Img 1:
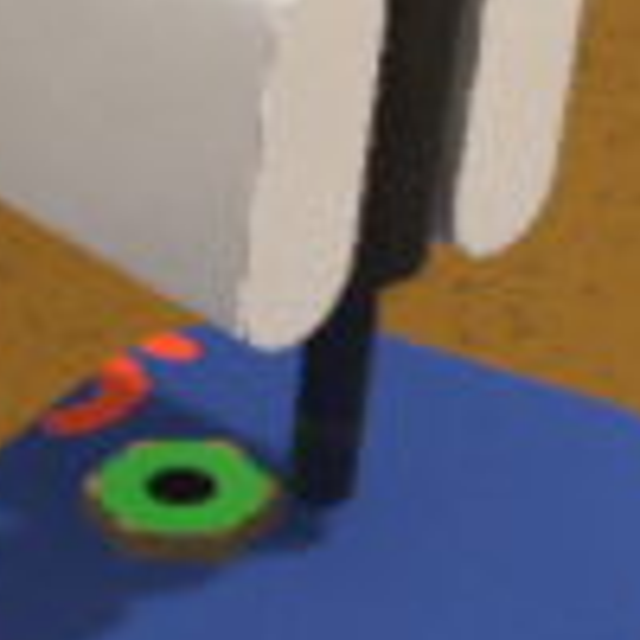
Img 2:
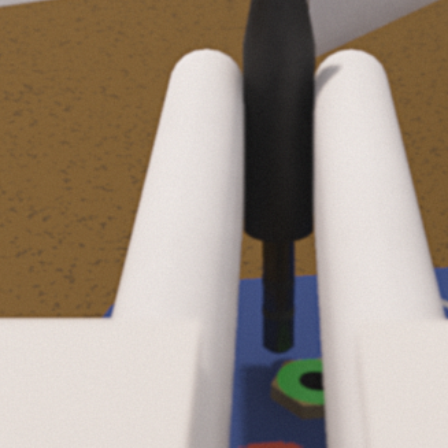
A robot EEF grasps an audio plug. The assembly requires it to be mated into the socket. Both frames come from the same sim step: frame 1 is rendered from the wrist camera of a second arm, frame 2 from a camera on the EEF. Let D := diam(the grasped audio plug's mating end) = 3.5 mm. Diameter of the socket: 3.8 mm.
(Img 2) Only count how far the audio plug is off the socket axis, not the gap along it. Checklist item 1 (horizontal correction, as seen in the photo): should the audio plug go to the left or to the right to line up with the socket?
Right
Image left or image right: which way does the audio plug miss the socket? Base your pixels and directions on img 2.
Image left
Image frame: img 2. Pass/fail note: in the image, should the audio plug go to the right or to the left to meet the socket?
To the right
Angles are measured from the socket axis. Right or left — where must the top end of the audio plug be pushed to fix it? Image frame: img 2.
It must be pushed to the right.
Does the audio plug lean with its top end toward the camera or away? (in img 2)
away
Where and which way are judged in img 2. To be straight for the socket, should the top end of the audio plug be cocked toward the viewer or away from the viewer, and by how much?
Toward the viewer, 3°
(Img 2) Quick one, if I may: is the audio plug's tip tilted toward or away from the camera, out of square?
Toward
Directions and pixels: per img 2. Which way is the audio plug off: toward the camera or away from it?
Away from the camera, 5.4 mm.
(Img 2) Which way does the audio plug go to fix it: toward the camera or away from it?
Toward the camera, 5.4 mm.
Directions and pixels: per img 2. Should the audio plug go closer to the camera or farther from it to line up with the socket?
Closer
